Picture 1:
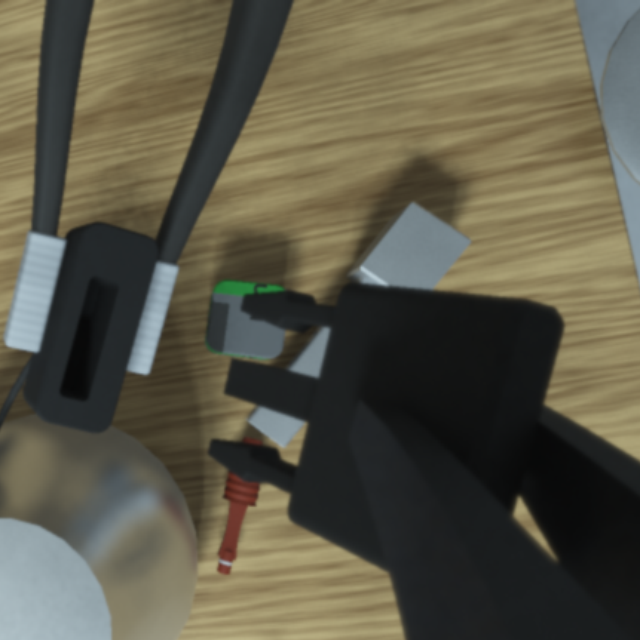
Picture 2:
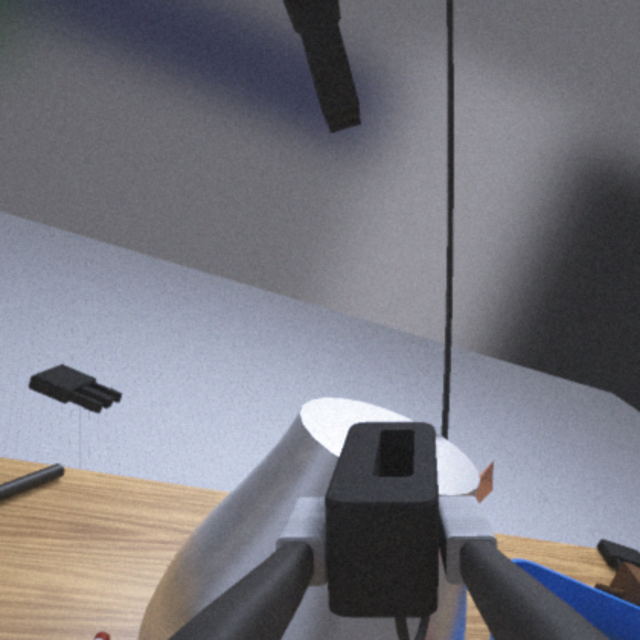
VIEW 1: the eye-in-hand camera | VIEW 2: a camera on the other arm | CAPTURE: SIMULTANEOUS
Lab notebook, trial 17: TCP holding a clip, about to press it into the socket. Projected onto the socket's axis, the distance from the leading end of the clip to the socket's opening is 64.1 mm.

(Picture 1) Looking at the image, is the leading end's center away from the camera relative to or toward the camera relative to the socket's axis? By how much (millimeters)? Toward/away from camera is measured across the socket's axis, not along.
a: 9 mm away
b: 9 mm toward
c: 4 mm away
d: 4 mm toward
a

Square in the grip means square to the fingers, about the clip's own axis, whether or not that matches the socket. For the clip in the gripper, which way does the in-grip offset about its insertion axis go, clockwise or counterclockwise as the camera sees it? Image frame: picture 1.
clockwise

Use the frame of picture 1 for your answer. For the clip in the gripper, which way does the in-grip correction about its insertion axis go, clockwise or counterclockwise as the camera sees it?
counterclockwise

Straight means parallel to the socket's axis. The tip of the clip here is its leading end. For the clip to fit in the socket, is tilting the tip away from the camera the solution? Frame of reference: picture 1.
Yes

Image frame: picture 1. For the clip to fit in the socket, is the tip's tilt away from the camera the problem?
No

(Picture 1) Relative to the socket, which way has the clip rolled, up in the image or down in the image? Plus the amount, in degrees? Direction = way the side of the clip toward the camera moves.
Down, 4 degrees

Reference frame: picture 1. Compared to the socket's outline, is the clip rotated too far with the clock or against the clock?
against
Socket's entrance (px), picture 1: (89, 339)
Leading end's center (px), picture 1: (240, 377)
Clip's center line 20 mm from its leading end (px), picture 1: (338, 407)
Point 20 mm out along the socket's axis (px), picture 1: (111, 348)
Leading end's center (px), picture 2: (343, 119)
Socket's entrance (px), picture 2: (395, 450)
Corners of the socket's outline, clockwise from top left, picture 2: (381, 429), (415, 429), (413, 476), (371, 476)
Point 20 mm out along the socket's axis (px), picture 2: (394, 355)
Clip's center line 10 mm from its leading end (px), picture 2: (328, 61)
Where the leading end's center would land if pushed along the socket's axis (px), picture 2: (351, 453)
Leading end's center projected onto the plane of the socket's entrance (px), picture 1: (125, 340)

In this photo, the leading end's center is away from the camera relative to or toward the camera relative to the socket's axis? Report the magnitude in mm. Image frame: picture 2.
Toward, 1 mm
